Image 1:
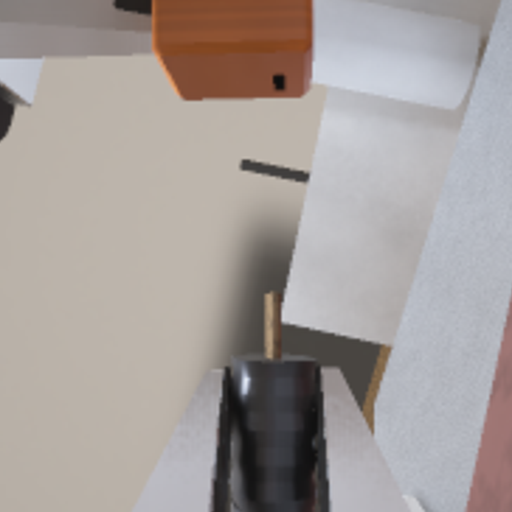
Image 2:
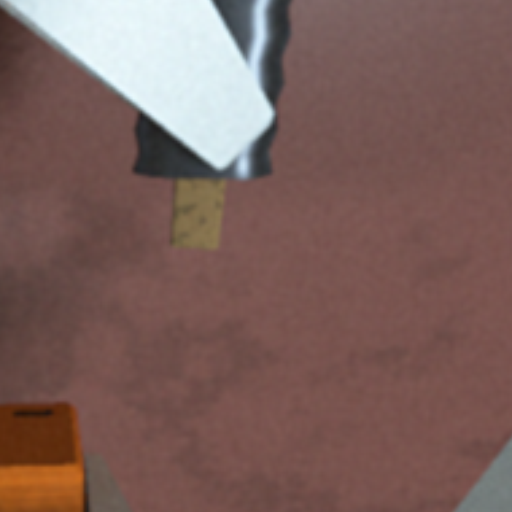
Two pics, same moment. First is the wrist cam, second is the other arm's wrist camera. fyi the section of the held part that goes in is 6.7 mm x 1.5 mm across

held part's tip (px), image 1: (273, 293)
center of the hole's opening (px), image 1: (279, 83)
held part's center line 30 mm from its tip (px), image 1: (272, 473)
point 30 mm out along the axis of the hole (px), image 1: (283, 300)
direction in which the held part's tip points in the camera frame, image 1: [0.00, -1.00, 0.10]
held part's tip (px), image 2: (194, 246)
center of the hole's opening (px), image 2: (33, 413)
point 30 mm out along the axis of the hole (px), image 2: (27, 237)
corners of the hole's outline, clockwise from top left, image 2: (13, 411), (53, 410), (54, 415), (12, 416)
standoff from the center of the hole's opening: 28.4 mm
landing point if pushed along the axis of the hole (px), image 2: (179, 416)
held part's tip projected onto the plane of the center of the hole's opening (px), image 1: (270, 130)

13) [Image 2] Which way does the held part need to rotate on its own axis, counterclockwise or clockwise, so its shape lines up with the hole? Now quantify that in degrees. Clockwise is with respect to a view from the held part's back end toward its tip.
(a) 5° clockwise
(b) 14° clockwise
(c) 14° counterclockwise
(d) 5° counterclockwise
c

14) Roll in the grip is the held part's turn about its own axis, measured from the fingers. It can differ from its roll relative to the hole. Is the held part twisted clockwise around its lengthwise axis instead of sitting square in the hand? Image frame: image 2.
yes

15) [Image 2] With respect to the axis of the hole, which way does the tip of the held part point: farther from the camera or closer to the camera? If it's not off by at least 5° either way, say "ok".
ok
